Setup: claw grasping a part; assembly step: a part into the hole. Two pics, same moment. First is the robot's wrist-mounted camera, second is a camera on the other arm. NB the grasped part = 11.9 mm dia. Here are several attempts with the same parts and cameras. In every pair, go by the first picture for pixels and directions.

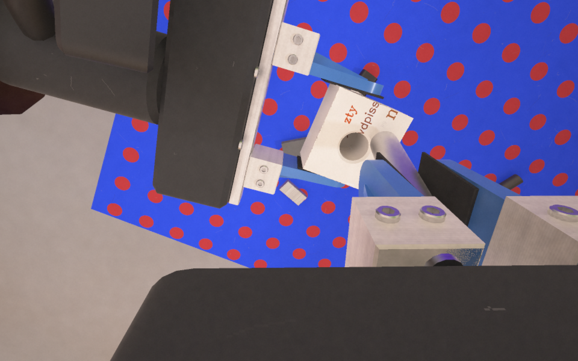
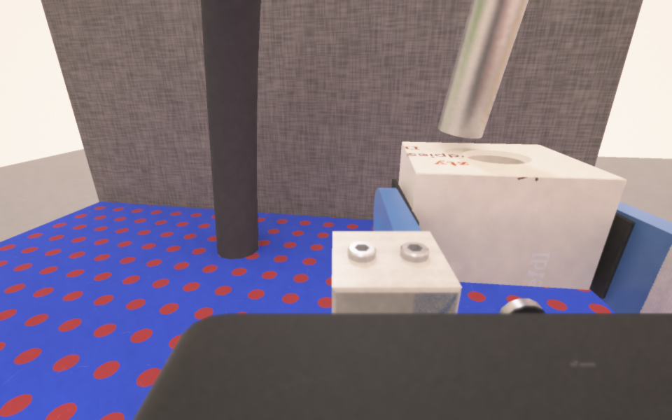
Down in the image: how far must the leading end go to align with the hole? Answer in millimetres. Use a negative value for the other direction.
3.1

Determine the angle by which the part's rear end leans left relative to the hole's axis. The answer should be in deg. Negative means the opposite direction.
8.2
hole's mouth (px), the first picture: (354, 147)
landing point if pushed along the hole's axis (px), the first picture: (380, 141)
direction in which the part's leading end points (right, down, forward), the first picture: [0.13, -0.48, 0.87]

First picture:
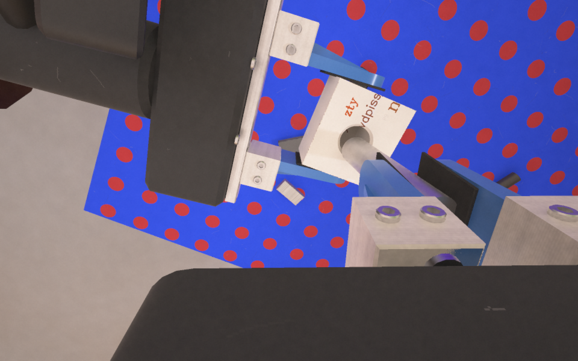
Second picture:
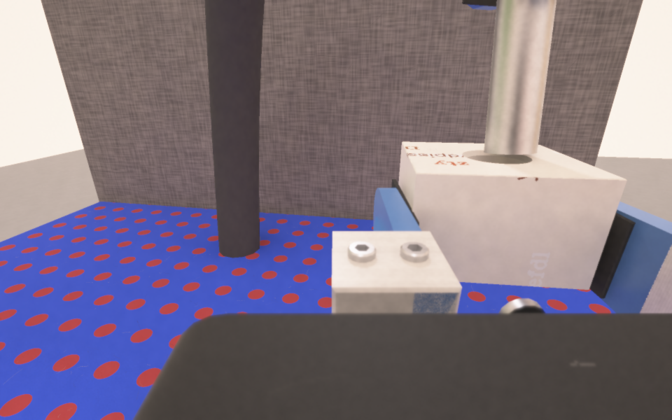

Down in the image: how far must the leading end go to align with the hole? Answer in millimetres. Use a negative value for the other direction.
-3.6

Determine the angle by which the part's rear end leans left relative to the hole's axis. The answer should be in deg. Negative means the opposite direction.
-7.3
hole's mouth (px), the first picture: (355, 141)
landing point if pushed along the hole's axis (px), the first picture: (353, 149)
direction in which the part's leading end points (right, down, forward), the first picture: [-0.16, -0.40, 0.90]

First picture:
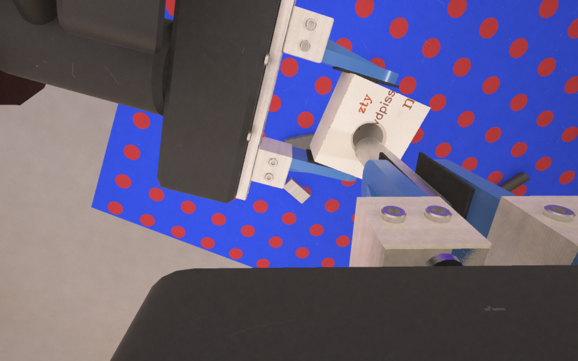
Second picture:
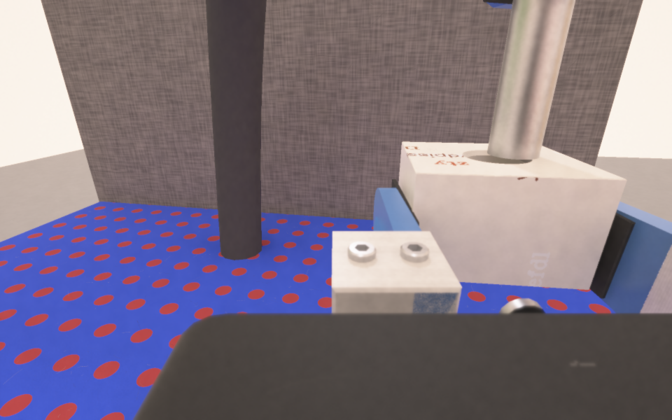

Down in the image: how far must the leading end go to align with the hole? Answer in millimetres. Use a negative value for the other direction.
-5.1

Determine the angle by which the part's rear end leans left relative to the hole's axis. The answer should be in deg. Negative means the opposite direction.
-0.3
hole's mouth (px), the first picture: (368, 138)
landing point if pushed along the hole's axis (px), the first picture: (367, 149)
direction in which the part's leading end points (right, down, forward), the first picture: [-0.02, -0.40, 0.91]

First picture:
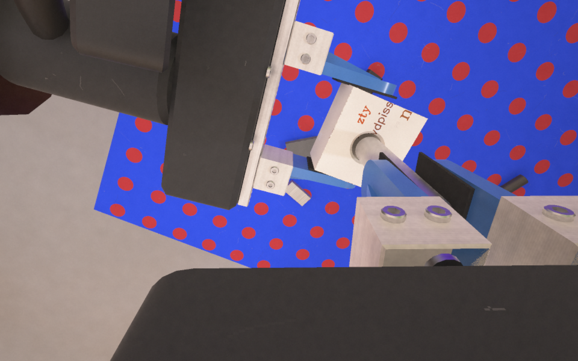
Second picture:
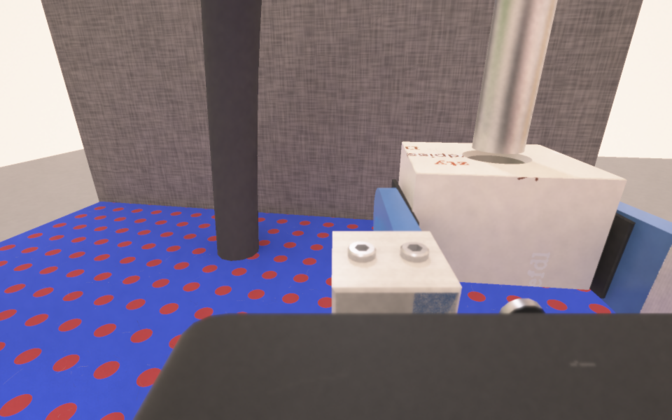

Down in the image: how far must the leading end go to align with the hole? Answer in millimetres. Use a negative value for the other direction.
0.0

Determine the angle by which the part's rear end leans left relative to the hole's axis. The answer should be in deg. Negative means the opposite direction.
0.0
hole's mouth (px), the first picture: (367, 148)
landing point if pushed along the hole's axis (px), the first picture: (367, 148)
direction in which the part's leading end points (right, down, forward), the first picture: [-0.02, -0.41, 0.91]

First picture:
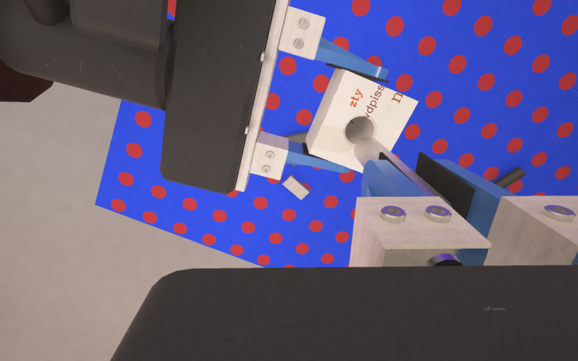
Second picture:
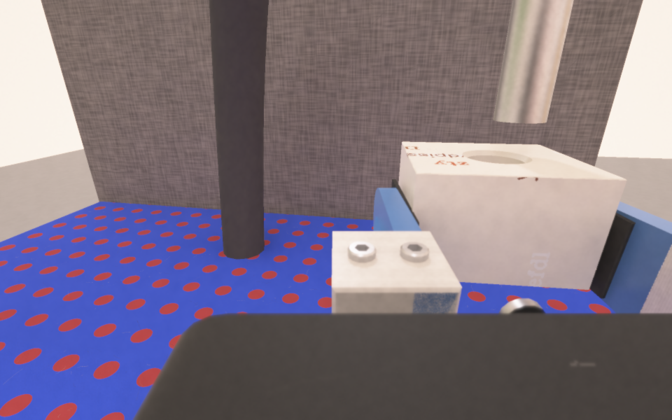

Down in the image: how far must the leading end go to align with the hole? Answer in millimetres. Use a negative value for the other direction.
-6.4

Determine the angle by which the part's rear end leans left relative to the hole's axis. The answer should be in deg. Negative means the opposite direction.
-0.9
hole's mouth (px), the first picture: (360, 131)
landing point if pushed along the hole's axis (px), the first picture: (362, 144)
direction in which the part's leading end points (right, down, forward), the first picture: [-0.03, -0.41, 0.91]
